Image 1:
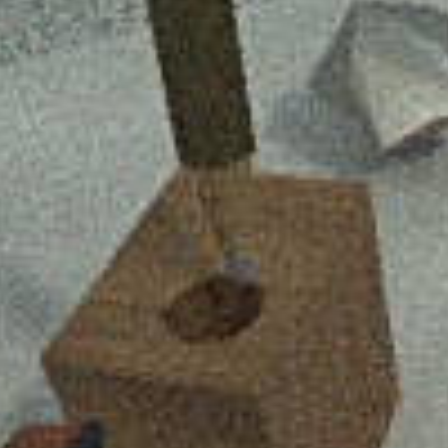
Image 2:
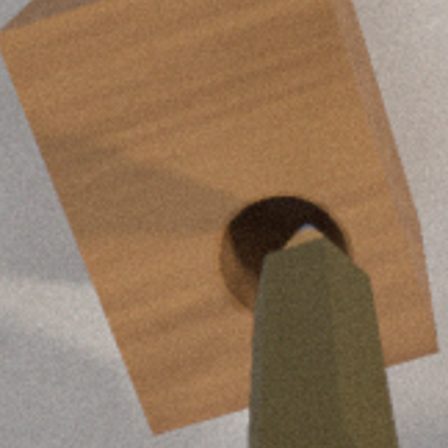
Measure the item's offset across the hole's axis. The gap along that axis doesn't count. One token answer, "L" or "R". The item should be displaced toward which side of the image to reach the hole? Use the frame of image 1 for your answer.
L
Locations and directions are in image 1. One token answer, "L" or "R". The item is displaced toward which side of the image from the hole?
R
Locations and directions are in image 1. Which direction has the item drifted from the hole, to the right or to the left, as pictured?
It has drifted to the right.
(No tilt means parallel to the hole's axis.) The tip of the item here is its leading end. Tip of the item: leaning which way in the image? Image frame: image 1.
Left
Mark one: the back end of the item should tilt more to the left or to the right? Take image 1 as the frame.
left
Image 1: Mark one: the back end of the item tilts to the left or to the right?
right
